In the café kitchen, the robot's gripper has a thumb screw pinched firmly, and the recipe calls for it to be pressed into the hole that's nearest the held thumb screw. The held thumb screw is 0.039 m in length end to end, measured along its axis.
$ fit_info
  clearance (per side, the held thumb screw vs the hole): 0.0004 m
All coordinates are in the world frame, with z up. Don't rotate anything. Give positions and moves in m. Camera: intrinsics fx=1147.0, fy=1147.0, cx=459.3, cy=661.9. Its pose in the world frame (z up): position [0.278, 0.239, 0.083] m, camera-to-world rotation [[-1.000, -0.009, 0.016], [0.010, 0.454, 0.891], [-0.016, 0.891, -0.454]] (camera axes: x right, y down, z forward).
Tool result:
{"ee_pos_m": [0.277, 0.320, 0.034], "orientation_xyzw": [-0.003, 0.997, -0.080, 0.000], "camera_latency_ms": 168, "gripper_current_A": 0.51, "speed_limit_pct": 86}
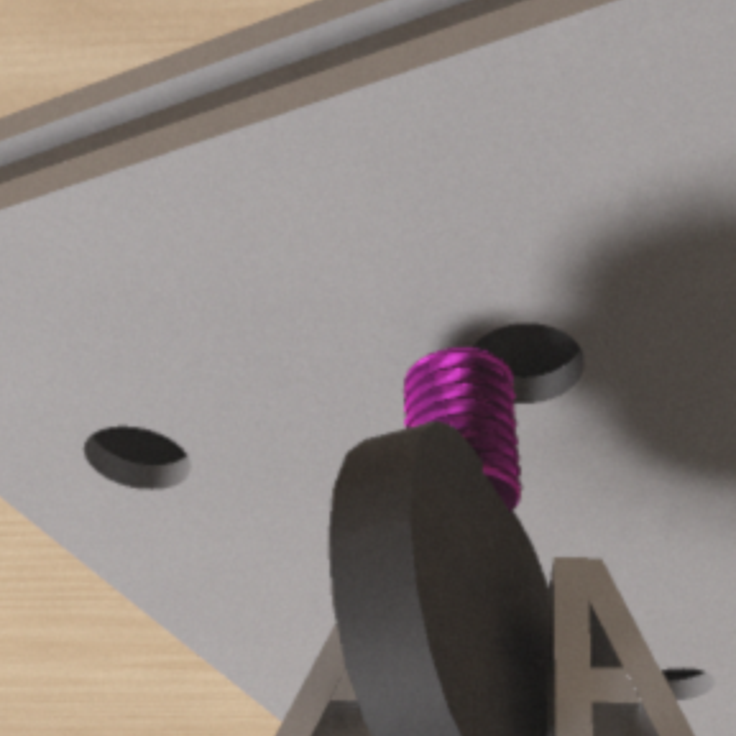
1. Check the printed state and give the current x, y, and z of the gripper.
[0.277, 0.320, 0.034]
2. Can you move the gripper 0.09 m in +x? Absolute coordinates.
[0.367, 0.320, 0.034]
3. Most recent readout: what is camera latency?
168 ms
